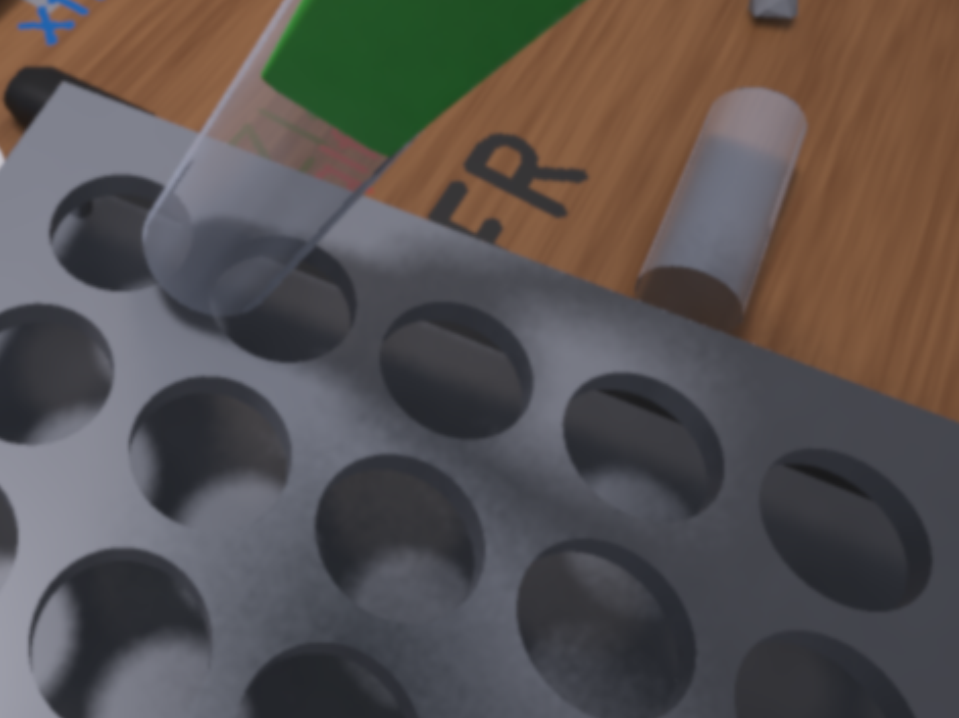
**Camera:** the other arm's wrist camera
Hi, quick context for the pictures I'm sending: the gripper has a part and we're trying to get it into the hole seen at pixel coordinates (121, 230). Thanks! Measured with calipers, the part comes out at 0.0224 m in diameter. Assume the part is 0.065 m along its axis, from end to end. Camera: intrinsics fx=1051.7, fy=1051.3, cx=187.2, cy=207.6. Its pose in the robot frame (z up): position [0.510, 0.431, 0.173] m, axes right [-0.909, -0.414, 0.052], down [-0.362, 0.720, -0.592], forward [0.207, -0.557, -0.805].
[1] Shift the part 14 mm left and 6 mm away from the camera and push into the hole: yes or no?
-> No. Tilt the part's tail end 16.9° left and 4.3° away from the camera, pivoting on its leading end. Then make that move, and guide it straight in.

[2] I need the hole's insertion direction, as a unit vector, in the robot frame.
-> [0.00, 0.00, -1.00]

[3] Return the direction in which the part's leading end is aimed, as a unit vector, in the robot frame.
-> [0.30, 0.04, -0.95]

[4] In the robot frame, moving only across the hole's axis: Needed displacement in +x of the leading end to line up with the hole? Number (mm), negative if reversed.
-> +15

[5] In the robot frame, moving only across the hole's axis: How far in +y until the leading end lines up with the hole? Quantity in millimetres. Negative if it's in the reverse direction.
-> 0

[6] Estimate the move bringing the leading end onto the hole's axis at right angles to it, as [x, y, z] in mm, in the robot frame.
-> [15.5, -0.4, 0.0]
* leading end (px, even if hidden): (209, 253)
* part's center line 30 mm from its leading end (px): (288, 150)
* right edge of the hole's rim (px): (192, 235)
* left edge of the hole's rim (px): (49, 226)
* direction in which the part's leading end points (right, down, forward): [-0.34, 0.49, 0.80]
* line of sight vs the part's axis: 35.2°
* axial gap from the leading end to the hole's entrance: 4 mm
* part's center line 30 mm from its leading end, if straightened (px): (224, 127)
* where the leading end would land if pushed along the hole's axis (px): (207, 268)
